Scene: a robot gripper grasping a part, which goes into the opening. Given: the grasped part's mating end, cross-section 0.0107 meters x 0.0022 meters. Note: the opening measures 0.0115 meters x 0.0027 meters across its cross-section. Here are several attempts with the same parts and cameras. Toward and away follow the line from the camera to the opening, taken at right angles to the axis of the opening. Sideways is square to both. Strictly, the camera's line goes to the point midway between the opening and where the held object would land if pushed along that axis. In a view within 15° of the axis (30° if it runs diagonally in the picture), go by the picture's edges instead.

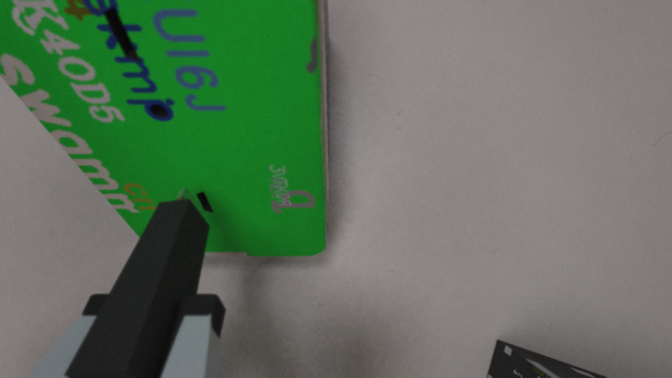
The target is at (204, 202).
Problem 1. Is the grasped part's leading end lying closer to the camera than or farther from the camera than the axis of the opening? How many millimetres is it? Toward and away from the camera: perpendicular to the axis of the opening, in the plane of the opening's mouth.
closer, 9.4 mm

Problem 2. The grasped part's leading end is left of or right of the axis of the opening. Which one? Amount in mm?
left, 3.9 mm

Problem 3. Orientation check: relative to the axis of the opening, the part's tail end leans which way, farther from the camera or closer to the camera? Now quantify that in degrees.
closer, 3 deg
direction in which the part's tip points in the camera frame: [0.00, -0.75, 0.66]

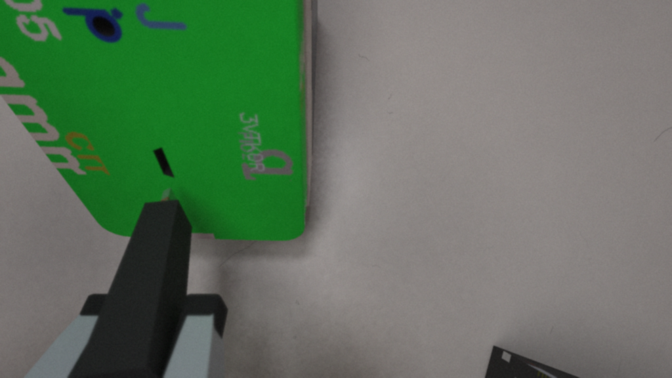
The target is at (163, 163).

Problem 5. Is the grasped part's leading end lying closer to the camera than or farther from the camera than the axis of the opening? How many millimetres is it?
farther, 7.9 mm

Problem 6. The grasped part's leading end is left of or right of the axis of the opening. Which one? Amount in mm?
right, 5.8 mm

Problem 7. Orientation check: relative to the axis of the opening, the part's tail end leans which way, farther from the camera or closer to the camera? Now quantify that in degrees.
closer, 4 deg
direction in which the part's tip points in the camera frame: [-0.13, -0.74, 0.66]

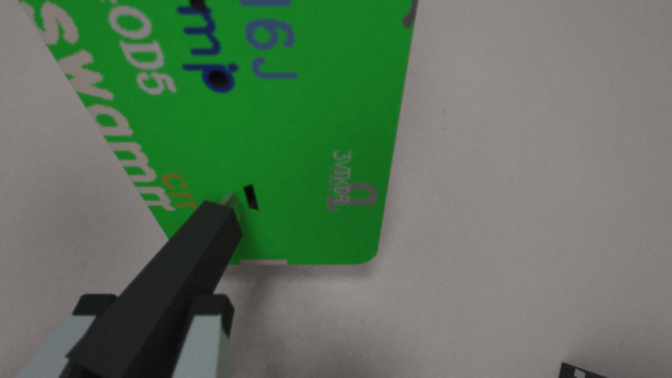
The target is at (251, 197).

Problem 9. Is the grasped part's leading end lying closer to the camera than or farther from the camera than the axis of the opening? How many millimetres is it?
farther, 2.9 mm

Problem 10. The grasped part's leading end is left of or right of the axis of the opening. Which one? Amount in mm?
left, 4.0 mm

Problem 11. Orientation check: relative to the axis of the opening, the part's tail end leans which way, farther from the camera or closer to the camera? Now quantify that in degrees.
farther, 6 deg
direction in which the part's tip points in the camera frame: [0.32, -0.71, 0.63]

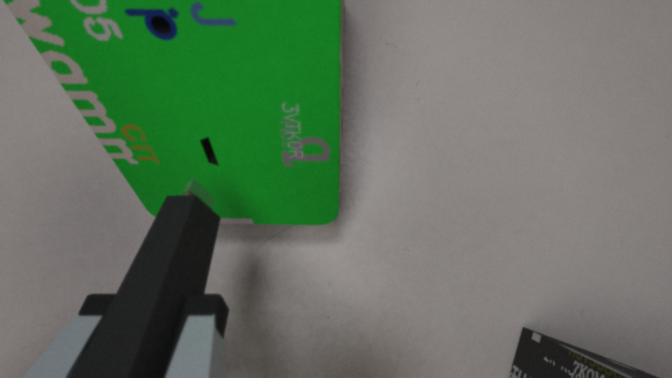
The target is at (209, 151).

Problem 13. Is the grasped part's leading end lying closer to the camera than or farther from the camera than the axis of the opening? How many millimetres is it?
farther, 1.1 mm

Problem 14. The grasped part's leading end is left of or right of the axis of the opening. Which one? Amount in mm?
right, 1.3 mm

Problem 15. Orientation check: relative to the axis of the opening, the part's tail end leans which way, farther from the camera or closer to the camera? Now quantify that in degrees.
farther, 10 deg
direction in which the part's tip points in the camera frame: [0.11, -0.85, 0.51]

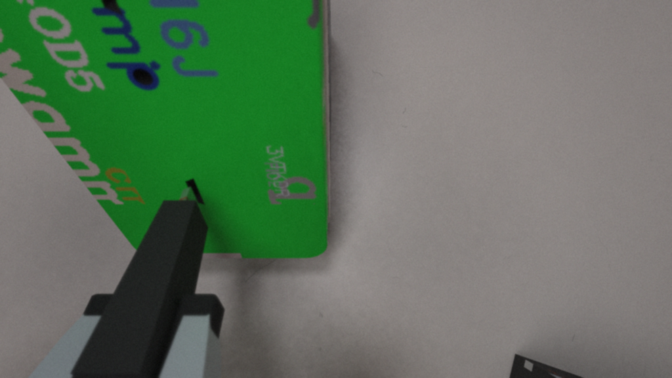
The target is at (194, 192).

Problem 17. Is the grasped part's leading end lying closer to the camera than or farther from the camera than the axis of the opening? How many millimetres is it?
0.0 mm

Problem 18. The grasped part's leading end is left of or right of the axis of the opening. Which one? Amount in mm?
0.0 mm

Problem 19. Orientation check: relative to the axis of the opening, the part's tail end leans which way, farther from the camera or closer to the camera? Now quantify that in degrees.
0 deg
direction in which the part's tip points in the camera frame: [0.00, -0.75, 0.66]

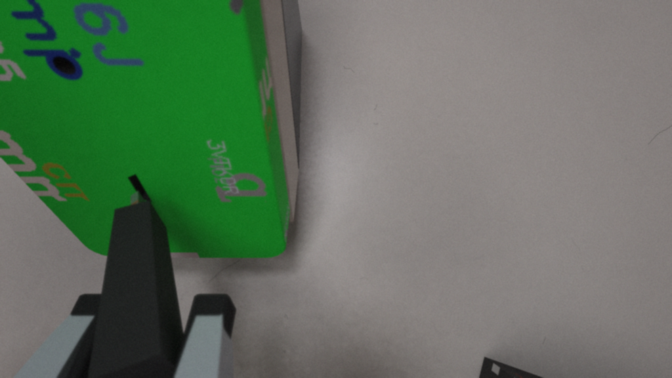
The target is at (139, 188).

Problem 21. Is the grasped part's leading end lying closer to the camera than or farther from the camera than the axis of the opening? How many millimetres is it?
farther, 2.9 mm

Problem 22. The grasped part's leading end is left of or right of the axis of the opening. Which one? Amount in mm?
right, 2.1 mm
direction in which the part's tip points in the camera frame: [-0.35, -0.70, 0.62]

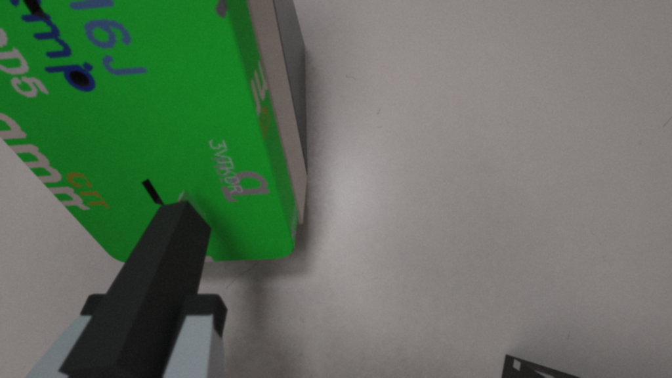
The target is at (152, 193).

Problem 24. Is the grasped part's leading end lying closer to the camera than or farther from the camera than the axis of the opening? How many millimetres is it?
closer, 7.9 mm

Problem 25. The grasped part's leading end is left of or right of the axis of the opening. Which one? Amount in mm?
right, 10.8 mm

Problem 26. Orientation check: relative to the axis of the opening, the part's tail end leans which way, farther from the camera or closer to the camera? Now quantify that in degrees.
0 deg
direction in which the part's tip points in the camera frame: [0.01, -0.71, 0.71]
